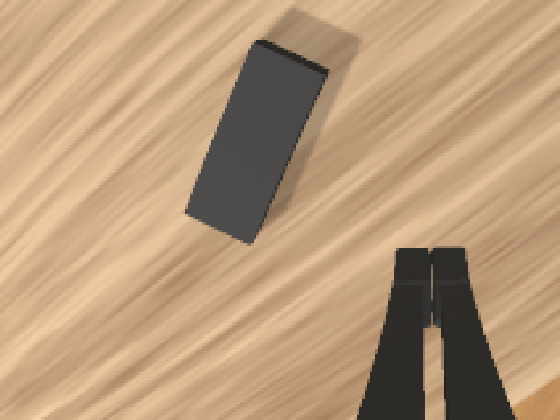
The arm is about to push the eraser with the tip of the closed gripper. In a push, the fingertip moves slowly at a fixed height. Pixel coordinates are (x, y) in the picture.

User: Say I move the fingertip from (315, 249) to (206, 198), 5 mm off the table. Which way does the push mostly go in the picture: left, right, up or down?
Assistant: left

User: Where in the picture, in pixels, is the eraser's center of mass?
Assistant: (255, 142)

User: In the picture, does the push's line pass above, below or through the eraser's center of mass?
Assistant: Below it

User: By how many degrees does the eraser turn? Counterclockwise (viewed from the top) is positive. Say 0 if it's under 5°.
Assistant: -38
